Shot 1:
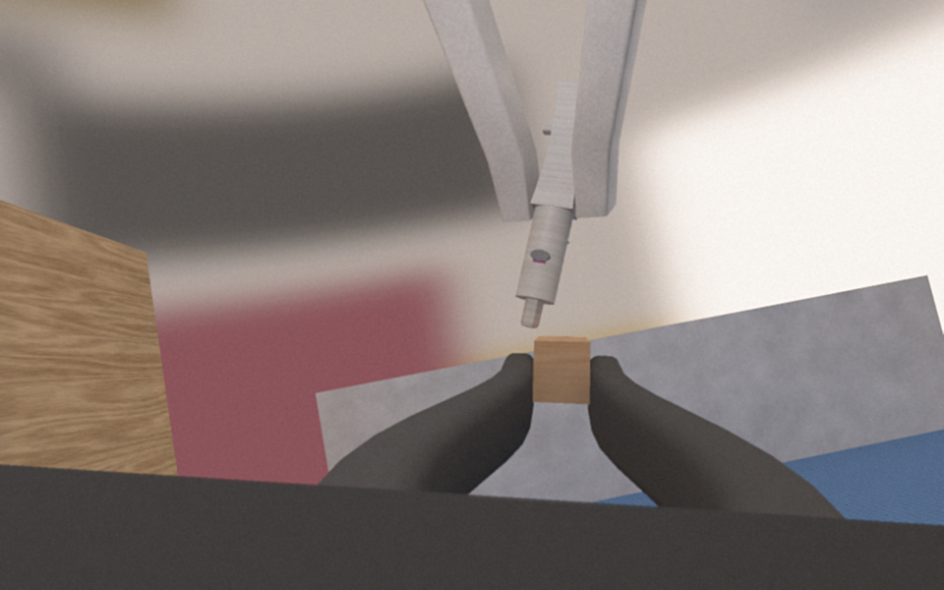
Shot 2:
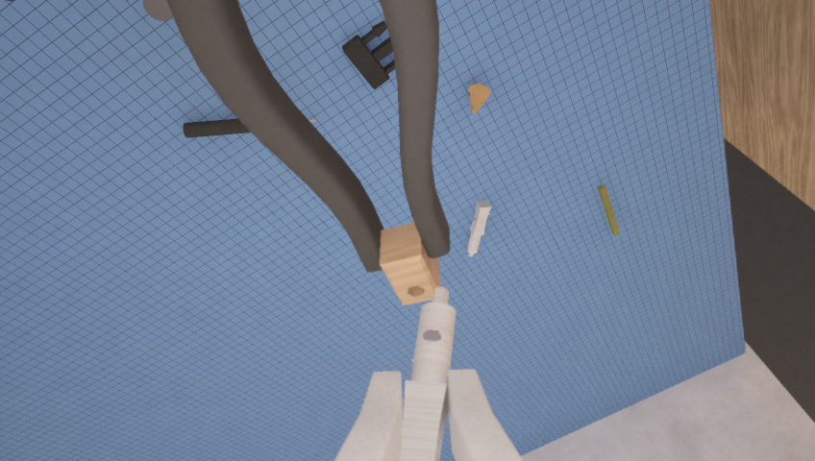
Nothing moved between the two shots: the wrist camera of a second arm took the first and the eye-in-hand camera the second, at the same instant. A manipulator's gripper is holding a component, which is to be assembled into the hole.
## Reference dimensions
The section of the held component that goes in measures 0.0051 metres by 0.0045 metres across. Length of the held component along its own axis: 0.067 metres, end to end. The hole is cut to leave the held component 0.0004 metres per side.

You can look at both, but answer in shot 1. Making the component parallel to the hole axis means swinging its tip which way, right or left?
right

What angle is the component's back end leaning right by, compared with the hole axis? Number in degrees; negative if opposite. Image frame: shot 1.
+11

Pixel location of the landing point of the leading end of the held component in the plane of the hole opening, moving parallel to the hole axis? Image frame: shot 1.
[528, 335]

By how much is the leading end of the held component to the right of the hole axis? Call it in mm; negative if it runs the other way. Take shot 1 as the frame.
-8.6

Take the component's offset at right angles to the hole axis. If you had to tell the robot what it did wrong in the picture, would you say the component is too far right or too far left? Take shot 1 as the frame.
I'd say it's too far left.

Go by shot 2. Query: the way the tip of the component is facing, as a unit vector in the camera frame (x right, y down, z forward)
[0.15, -0.79, 0.60]

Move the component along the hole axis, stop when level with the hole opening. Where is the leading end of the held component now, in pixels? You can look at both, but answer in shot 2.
[440, 284]

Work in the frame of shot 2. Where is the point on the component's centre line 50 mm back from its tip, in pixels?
[419, 456]

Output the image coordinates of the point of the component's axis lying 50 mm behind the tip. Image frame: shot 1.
[567, 150]

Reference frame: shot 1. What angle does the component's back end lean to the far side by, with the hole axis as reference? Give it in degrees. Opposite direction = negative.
+4

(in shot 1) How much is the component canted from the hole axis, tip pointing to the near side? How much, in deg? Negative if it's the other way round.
+4

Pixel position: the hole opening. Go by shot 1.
[561, 336]

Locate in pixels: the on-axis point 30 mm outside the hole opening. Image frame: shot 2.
[417, 375]

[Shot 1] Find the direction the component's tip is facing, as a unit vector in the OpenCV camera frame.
[-0.22, 0.97, -0.09]

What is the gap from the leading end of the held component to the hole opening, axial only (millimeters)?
2.3 mm

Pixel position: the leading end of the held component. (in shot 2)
[441, 289]

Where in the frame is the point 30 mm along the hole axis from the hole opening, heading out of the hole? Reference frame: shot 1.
[563, 224]

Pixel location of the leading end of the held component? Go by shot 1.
[529, 326]

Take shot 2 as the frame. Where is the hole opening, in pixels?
[415, 291]
